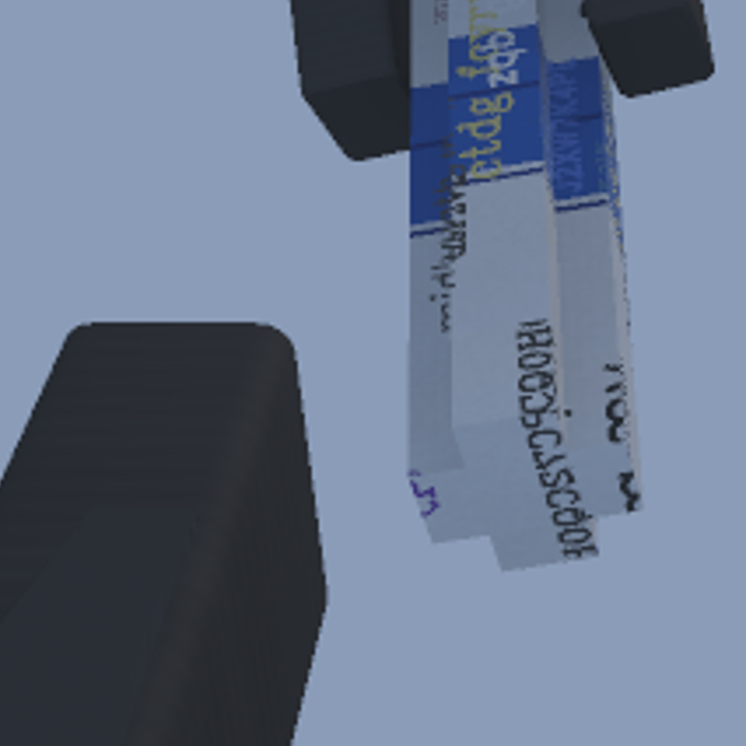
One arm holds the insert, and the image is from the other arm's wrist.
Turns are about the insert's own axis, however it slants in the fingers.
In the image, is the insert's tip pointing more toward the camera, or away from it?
Toward

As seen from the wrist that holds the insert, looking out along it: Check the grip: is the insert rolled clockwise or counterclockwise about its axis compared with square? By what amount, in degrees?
4° counterclockwise
